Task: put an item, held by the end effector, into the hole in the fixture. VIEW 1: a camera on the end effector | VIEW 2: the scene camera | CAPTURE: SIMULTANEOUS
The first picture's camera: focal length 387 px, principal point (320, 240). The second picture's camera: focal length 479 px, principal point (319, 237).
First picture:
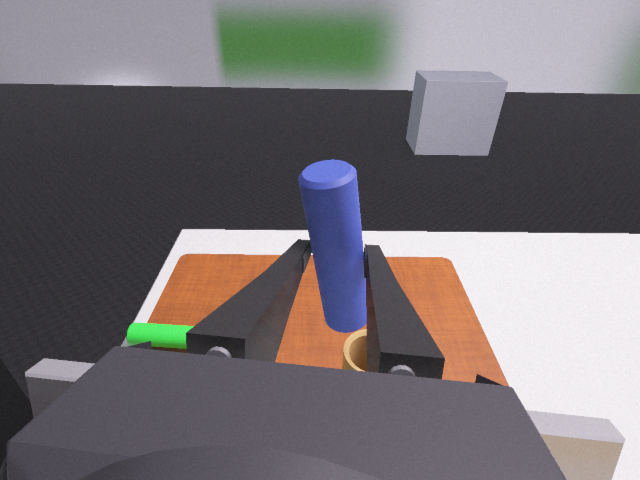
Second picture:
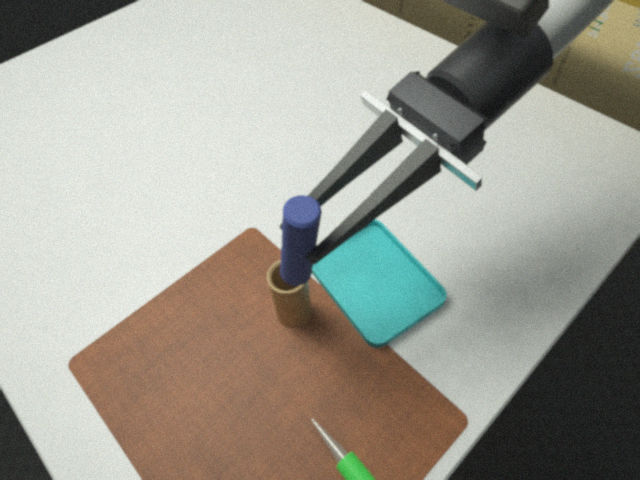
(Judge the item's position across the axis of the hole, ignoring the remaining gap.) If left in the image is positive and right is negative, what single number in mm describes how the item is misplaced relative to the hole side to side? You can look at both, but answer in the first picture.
+16.1 mm

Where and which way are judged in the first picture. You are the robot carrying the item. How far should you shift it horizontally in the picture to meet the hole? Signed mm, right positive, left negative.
+16.1 mm

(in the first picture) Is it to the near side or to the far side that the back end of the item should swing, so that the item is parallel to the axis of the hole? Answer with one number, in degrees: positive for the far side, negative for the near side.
3

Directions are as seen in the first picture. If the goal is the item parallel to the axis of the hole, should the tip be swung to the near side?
Yes

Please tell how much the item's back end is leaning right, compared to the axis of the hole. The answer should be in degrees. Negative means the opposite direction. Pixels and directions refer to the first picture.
-9

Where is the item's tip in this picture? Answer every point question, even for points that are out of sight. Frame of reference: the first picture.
(347, 317)

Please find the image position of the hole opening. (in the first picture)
(372, 351)

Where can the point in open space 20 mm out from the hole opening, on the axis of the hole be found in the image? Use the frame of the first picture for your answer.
(376, 326)

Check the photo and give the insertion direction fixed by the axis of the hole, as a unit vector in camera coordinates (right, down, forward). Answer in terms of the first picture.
[-0.02, 0.83, 0.56]

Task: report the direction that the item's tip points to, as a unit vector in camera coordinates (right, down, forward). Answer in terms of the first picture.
[0.14, 0.80, 0.58]

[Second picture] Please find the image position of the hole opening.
(287, 275)

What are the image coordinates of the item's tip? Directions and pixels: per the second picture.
(296, 272)

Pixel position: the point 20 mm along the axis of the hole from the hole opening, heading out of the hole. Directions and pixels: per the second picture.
(284, 262)

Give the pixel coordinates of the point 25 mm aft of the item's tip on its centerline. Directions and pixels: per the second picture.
(297, 257)

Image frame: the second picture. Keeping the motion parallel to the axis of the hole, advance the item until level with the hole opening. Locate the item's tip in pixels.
(298, 288)

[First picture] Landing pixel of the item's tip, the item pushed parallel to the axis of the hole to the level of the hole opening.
(344, 348)

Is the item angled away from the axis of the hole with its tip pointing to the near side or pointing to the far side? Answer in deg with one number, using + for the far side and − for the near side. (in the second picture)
7

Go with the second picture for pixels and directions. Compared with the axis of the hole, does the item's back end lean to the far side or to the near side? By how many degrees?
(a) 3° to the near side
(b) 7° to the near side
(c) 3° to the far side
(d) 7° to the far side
b

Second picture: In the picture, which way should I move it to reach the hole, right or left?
left
